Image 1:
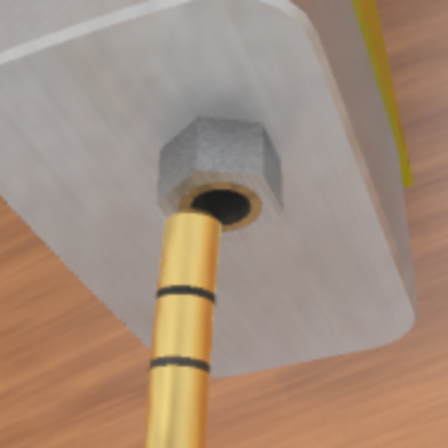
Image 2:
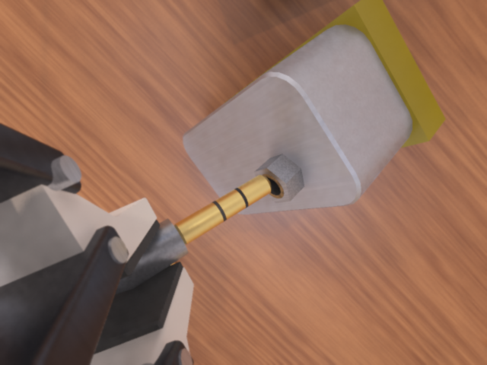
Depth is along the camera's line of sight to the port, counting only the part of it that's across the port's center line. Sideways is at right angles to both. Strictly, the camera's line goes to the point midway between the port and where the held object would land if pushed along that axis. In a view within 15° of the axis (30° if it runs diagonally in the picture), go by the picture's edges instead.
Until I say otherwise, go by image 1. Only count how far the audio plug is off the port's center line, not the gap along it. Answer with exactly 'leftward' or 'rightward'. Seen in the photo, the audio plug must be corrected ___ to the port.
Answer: rightward
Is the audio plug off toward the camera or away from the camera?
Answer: toward the camera
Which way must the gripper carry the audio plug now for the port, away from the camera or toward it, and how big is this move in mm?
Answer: Away from the camera, 1 mm.
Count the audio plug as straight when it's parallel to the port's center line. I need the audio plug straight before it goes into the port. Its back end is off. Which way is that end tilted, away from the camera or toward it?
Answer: Away from the camera.
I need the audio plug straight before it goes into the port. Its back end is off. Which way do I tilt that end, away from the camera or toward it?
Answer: Toward the camera.
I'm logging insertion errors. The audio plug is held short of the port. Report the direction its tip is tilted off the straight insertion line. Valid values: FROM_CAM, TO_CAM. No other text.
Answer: TO_CAM
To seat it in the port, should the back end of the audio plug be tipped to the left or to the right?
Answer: right
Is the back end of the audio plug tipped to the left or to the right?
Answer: left
